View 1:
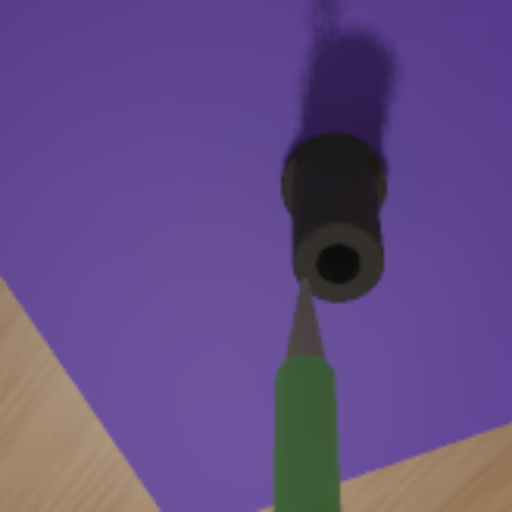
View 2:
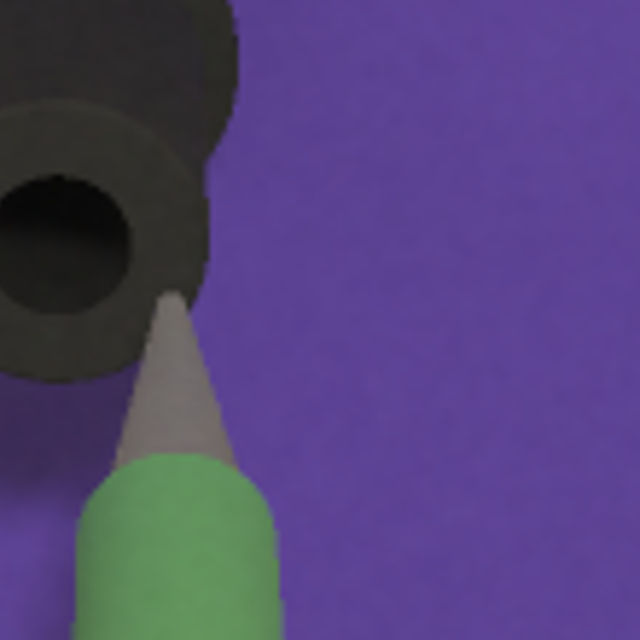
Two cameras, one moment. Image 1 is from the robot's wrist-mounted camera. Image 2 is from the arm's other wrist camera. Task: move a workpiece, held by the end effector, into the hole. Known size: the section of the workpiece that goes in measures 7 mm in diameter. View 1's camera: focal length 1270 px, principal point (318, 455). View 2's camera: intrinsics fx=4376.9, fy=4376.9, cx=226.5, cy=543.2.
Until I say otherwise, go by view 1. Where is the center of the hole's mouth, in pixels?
(338, 264)
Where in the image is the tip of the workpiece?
(304, 281)
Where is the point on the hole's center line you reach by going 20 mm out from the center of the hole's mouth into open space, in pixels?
(342, 328)
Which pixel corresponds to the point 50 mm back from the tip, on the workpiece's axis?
(306, 475)
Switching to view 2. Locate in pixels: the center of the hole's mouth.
(57, 246)
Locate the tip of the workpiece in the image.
(171, 306)
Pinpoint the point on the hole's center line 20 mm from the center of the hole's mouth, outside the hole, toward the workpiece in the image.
(49, 401)
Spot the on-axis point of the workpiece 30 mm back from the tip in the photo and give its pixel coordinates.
(176, 565)
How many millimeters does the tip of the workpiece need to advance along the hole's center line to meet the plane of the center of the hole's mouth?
6.8 mm
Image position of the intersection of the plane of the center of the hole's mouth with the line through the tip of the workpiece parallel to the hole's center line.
(170, 256)
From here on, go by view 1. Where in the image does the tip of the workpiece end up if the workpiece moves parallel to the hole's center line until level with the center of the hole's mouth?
(304, 261)
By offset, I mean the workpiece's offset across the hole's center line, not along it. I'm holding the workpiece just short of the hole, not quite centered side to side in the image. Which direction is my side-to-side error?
Leftward.
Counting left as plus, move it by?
-5.7 mm
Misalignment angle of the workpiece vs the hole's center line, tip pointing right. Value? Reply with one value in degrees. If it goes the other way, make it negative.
0
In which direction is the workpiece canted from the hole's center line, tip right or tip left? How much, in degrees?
0°
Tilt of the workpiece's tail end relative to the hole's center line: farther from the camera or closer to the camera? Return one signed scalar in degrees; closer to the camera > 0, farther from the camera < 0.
0
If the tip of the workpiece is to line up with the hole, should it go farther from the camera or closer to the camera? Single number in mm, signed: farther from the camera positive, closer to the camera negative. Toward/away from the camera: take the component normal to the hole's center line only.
0.8
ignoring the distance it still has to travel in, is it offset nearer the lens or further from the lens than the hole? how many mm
nearer the lens, 0.8 mm
